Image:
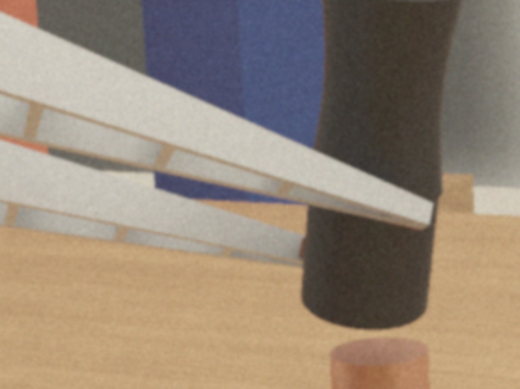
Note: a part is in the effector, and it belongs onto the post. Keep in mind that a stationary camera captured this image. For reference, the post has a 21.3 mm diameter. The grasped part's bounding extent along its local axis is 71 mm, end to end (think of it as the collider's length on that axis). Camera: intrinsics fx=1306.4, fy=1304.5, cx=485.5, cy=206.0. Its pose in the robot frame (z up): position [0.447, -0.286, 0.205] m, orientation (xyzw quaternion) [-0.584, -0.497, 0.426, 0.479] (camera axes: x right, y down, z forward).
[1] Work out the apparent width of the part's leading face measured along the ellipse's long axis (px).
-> 127
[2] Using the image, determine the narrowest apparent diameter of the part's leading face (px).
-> 57
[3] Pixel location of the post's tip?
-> (379, 350)
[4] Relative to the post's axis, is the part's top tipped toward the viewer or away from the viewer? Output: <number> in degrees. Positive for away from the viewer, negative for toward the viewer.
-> -12.8
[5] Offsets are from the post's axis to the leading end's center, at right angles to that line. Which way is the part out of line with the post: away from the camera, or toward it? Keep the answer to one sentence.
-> It is out of line away from the camera.
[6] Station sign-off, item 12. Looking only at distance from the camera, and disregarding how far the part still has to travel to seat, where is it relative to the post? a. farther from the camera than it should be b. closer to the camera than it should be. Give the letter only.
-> a
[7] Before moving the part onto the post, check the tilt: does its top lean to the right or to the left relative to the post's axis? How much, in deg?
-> 6.7° right
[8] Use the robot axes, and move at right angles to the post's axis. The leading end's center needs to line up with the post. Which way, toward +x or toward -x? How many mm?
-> 4.9 mm +x
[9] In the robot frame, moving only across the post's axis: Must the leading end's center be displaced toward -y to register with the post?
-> No
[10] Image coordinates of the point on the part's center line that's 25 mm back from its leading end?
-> (373, 195)
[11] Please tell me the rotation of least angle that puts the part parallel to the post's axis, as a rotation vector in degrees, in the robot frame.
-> [6, -13, 0]
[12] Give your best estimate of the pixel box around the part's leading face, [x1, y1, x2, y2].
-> [300, 273, 427, 331]
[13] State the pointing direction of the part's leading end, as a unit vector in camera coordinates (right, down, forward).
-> [-0.12, 0.92, 0.38]
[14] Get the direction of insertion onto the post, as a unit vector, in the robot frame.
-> [0.00, 0.00, -1.00]
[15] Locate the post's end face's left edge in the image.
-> (329, 353)
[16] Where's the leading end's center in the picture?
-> (364, 300)
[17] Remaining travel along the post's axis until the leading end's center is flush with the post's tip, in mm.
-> 10.0 mm
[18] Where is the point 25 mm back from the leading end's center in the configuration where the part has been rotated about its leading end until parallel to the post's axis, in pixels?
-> (359, 187)
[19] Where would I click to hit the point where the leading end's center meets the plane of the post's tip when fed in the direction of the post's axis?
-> (366, 345)
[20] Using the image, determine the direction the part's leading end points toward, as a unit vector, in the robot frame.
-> [-0.23, -0.11, -0.97]
